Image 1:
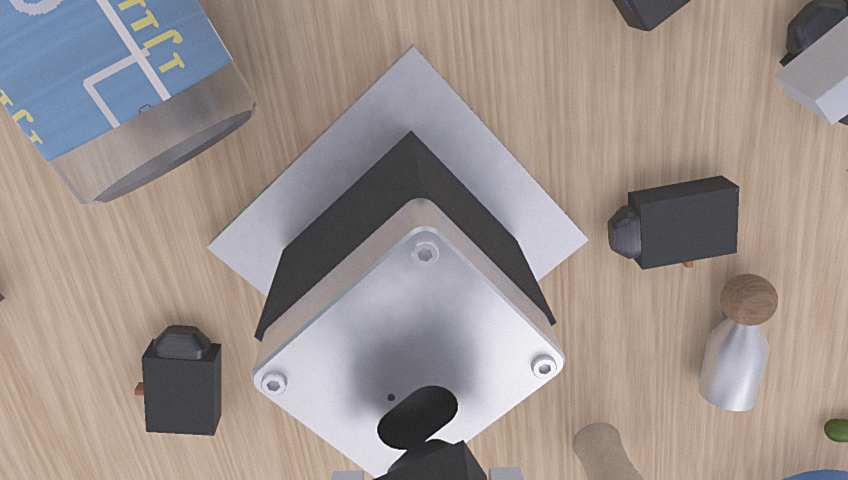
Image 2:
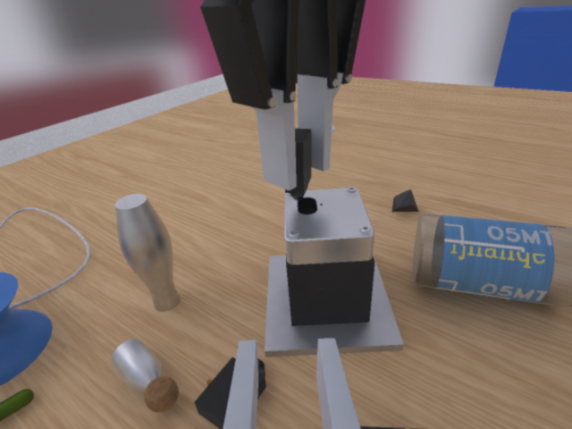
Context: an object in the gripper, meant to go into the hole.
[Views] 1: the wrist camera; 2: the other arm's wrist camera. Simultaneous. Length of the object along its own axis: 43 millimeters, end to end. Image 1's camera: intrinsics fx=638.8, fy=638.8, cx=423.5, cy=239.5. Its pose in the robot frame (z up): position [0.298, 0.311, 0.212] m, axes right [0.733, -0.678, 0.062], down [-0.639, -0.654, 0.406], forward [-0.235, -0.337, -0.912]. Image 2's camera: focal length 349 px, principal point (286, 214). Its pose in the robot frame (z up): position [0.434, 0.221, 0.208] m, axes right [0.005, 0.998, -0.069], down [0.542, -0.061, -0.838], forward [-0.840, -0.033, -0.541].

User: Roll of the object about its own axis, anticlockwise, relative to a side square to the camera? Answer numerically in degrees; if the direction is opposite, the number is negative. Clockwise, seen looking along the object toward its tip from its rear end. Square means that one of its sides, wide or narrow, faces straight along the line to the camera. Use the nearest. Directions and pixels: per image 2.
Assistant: -13

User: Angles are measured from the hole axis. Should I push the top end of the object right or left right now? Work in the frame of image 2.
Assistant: Left

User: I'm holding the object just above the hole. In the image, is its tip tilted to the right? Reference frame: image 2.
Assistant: No

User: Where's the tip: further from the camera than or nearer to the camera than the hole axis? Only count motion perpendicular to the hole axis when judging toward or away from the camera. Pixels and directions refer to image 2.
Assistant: further

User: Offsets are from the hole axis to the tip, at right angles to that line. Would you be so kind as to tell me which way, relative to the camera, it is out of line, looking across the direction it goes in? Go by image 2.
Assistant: Away from the camera

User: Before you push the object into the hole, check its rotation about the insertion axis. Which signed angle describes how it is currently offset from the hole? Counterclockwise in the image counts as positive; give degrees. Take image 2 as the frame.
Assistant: -15°

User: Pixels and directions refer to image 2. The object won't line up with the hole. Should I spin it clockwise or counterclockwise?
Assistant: Spin it 15° counterclockwise.

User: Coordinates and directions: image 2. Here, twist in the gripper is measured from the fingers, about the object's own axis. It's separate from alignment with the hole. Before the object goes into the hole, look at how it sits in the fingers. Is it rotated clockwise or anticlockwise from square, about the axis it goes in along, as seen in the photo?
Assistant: It's rotated anticlockwise from square.

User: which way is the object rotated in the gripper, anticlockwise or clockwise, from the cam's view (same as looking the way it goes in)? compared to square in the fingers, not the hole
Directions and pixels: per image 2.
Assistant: anticlockwise

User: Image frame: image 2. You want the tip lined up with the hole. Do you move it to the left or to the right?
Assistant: right

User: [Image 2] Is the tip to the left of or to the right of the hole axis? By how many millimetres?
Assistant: left, 5.2 mm
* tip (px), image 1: (425, 452)
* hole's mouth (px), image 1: (417, 418)
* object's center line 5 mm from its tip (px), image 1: (426, 467)
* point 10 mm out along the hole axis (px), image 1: (419, 446)
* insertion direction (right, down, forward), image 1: [-0.06, -0.41, 0.91]
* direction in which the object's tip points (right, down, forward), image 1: [-0.03, -0.39, 0.92]
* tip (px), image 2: (299, 196)
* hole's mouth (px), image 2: (307, 205)
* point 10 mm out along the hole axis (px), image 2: (306, 192)
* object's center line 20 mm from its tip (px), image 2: (298, 169)
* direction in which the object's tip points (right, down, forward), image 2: [0.04, 0.85, 0.53]
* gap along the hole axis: 6.1 mm
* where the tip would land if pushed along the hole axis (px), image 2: (299, 204)
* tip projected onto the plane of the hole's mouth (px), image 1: (423, 435)
